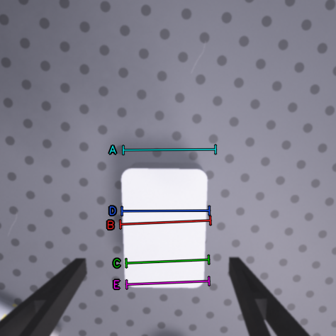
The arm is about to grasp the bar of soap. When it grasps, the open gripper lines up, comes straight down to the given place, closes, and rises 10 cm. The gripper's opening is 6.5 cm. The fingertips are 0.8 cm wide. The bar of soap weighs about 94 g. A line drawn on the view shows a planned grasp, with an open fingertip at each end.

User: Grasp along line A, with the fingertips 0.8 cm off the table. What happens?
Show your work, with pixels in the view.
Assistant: Open fingertips: [123, 150] and [215, 149]
Way in: clear.
Between the pads: nothing. They close 0.6 cm to the side of it.
Answer: The fingers miss it, and close on air.
